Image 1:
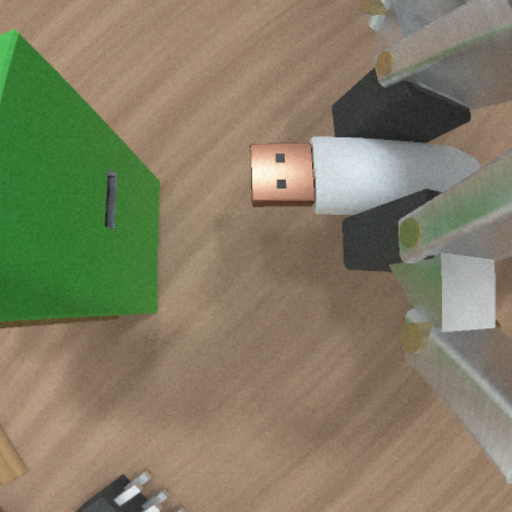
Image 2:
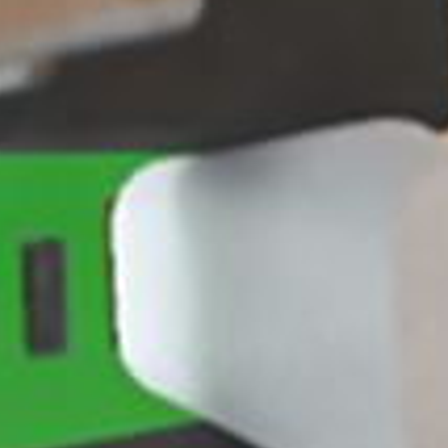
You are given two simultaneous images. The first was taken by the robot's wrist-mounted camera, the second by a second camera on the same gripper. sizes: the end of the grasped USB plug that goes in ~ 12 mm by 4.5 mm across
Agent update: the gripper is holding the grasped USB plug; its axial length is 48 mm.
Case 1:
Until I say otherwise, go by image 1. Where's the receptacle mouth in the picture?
(111, 199)
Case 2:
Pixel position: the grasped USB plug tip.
(251, 175)
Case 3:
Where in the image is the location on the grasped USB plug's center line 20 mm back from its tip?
(352, 175)
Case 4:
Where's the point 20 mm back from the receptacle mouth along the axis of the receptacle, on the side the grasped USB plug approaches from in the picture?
(208, 192)
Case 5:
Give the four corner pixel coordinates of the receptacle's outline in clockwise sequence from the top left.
(108, 167), (117, 174), (114, 230), (104, 226)
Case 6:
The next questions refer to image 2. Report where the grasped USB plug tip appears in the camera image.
(132, 271)
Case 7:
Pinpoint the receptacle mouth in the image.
(44, 297)
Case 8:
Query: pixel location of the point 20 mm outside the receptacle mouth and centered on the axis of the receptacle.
(86, 313)
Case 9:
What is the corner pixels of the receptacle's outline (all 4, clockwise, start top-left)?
(19, 238), (65, 236), (70, 356), (24, 359)
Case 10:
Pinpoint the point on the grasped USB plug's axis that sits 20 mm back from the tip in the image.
(216, 284)
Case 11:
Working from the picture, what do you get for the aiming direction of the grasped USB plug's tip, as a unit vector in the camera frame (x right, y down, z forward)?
[-0.36, 0.03, 0.93]
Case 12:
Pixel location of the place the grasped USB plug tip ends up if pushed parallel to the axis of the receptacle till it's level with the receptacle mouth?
(63, 259)
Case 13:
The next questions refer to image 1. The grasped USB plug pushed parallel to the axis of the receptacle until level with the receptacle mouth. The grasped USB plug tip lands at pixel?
(116, 184)
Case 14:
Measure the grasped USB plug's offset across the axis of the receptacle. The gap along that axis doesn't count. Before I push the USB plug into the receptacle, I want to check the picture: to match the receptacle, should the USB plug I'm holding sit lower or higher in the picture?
lower
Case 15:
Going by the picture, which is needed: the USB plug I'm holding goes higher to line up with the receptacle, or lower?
lower
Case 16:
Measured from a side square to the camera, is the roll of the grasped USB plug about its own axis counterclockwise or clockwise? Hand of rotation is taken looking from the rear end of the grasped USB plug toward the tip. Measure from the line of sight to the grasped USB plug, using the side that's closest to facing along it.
Clockwise
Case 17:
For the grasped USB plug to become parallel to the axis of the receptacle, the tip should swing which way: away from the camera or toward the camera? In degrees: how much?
0°
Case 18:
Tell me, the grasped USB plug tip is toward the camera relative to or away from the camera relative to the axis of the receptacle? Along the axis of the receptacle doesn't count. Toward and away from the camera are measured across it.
Away
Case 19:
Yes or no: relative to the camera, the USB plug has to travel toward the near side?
Yes
